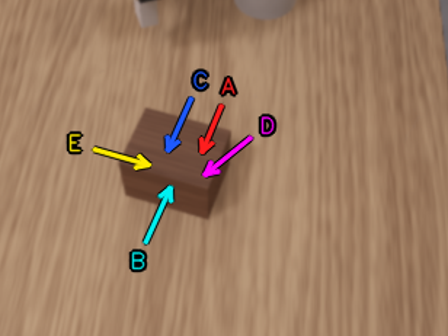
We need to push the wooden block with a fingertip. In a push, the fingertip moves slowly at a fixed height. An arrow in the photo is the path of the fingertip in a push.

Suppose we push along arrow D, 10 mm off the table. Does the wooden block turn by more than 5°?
Yes
